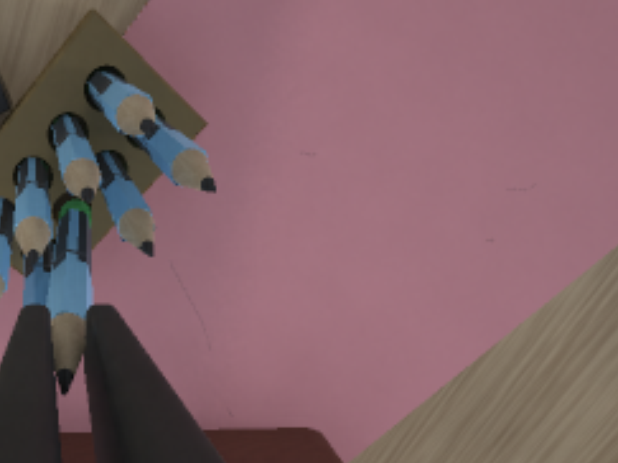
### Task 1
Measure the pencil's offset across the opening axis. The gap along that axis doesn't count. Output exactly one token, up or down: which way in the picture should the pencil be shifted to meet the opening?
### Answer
down
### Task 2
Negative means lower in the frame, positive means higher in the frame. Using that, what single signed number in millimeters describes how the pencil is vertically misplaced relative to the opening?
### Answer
+4.0 mm
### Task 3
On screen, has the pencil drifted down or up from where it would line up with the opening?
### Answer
Up
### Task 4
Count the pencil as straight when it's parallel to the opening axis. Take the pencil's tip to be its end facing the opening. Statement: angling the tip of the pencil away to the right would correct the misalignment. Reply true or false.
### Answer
false
